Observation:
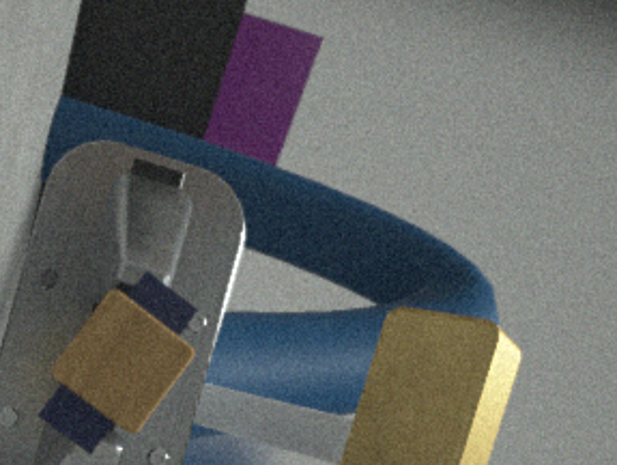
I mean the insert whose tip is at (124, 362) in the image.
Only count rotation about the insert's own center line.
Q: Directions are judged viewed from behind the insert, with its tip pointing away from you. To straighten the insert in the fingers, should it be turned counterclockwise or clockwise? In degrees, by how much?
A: clockwise, 21°
